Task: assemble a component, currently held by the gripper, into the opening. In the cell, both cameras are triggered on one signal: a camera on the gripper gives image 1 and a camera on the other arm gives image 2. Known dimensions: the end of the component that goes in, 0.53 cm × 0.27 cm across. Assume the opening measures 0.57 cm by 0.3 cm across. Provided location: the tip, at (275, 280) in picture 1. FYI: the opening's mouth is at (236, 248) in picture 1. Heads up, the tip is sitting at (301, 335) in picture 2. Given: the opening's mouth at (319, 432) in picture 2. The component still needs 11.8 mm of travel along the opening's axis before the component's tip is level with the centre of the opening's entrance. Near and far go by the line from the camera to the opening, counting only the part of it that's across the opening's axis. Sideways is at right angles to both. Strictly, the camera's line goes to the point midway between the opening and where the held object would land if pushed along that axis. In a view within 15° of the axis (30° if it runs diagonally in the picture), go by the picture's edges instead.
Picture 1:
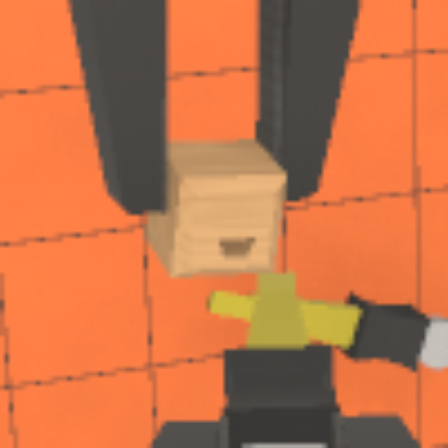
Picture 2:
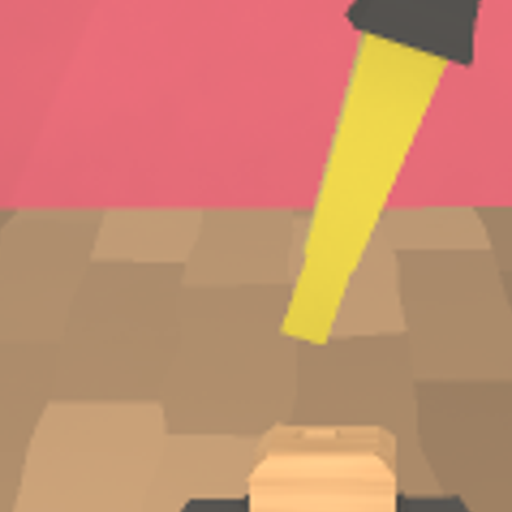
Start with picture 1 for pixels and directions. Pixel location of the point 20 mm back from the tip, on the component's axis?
(278, 339)

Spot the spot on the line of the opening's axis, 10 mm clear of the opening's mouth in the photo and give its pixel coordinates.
(258, 277)

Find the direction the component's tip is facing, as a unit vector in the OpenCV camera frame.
[-0.06, -0.30, 0.95]

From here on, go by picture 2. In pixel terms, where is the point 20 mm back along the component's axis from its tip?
(359, 173)

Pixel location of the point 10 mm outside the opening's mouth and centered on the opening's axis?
(318, 349)

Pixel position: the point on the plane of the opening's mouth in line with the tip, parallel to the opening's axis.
(302, 433)

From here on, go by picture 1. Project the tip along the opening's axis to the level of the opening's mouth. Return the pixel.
(248, 245)

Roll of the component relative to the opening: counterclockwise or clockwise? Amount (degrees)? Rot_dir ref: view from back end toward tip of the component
Unclear from this view: somewhere between 0° and 34° counterclockwise. A closer look or another angle would help.

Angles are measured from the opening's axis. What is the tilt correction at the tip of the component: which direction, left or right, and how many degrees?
Left, 13°

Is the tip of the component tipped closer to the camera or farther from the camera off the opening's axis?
farther

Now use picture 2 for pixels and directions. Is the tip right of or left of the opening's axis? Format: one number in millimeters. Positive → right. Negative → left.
-1.9

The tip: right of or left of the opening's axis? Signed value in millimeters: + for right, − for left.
-1.9

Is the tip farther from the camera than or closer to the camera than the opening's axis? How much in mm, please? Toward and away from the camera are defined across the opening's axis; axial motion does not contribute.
0.2 mm closer

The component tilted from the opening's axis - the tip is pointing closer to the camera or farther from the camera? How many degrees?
4° farther

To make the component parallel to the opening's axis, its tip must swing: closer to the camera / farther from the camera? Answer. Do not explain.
closer
